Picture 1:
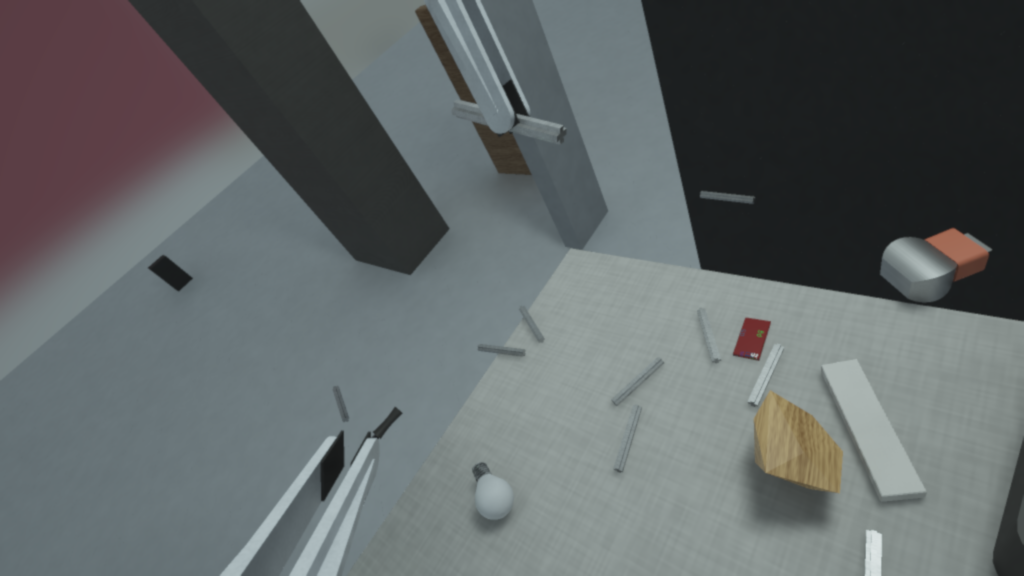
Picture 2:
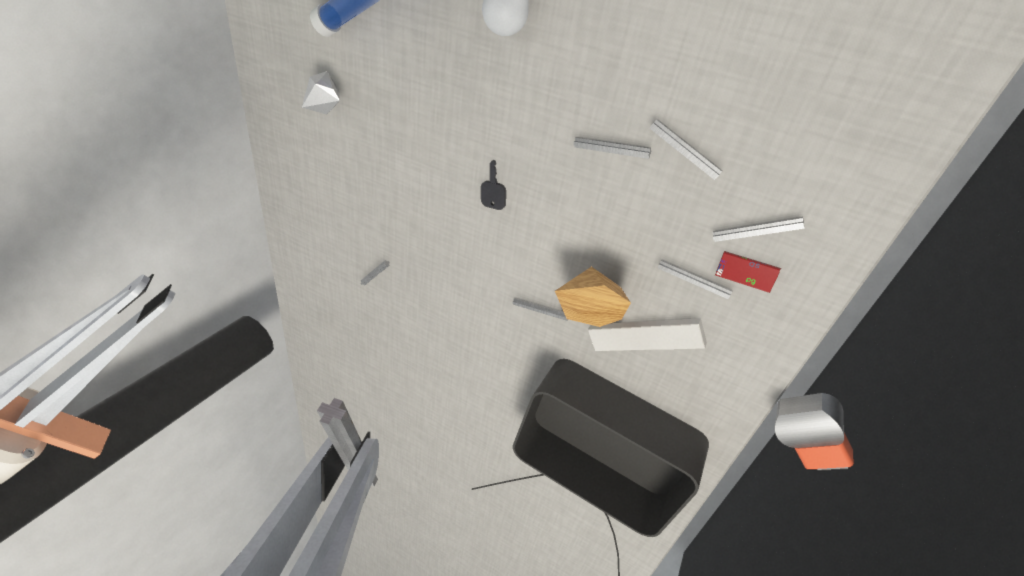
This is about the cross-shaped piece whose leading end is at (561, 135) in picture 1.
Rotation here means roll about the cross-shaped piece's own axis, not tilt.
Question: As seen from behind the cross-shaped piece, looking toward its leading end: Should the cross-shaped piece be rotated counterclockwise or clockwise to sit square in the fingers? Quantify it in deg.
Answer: counterclockwise, 17°
